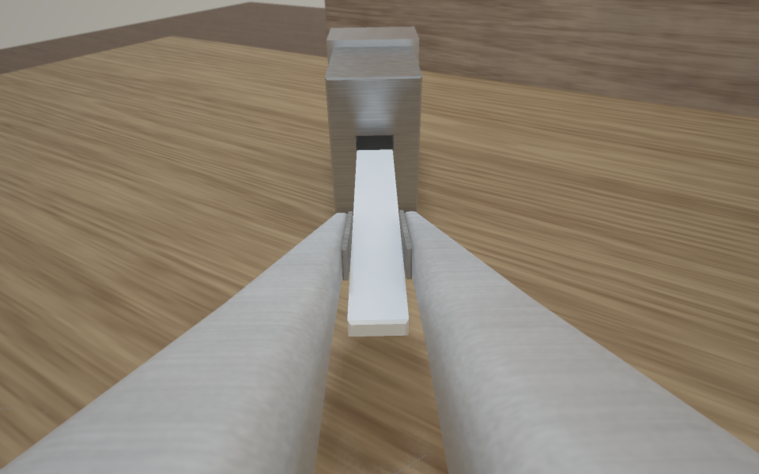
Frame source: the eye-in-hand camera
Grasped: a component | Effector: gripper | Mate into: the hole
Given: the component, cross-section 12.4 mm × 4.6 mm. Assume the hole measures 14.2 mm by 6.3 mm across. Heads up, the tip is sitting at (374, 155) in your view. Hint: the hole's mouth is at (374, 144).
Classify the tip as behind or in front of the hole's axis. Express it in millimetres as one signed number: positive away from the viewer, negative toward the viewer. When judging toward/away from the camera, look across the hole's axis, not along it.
-0.7
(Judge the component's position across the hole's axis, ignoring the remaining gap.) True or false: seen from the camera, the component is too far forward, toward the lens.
True
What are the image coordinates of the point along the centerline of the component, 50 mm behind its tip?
(376, 232)
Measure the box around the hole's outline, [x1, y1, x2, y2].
[355, 135, 393, 152]
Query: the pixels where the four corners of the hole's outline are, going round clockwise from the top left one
(355, 136), (393, 135), (393, 151), (356, 152)
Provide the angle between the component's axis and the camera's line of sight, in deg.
24°
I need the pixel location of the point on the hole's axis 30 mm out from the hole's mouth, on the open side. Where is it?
(375, 180)
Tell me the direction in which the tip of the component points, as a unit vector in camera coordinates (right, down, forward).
[-0.02, -0.55, 0.83]
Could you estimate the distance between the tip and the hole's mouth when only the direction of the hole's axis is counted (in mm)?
11.9 mm
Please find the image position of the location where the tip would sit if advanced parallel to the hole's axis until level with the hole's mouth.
(374, 142)
